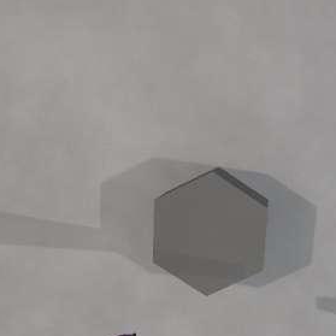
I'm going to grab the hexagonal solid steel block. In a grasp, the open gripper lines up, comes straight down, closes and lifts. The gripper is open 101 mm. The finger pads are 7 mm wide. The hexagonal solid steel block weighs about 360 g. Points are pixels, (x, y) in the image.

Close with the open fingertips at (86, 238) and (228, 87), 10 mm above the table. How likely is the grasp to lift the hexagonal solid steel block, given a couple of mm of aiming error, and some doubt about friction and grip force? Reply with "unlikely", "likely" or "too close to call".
unlikely
